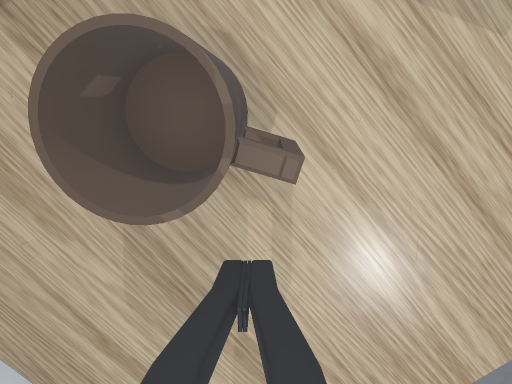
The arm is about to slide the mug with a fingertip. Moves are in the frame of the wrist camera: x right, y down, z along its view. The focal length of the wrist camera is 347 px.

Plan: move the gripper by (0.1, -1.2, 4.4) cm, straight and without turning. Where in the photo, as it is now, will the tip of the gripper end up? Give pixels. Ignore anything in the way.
(251, 231)

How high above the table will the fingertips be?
1.8 cm

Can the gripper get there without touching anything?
Yes
